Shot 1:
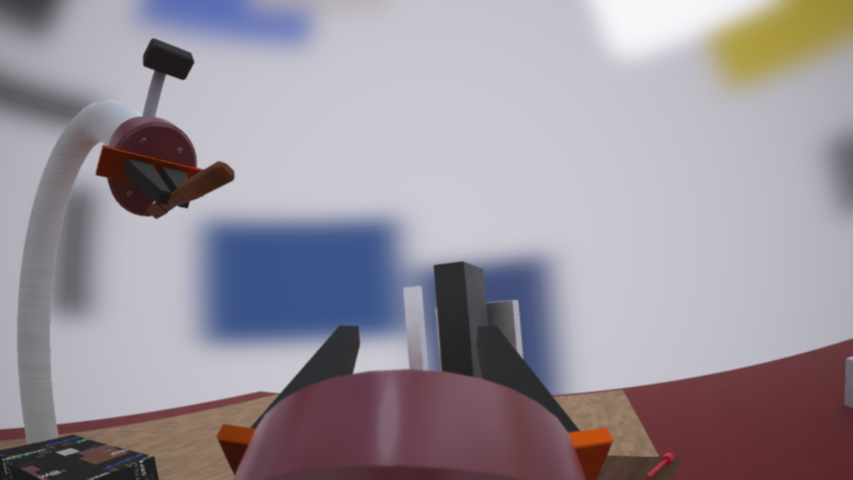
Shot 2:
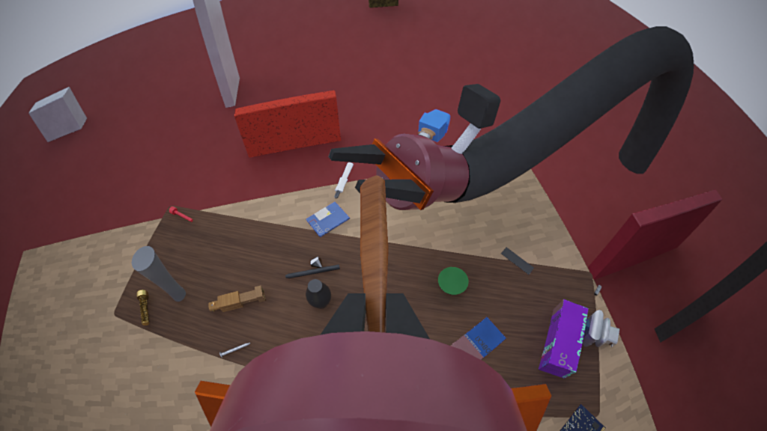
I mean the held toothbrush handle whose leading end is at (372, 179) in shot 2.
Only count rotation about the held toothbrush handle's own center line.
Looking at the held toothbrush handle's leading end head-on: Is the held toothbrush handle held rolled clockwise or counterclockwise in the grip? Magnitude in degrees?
Clockwise, 29 degrees
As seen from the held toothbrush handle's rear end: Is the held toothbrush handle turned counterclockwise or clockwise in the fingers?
Counterclockwise
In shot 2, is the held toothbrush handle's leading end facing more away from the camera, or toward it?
Away
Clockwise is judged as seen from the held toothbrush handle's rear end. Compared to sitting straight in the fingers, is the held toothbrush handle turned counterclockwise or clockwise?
Counterclockwise
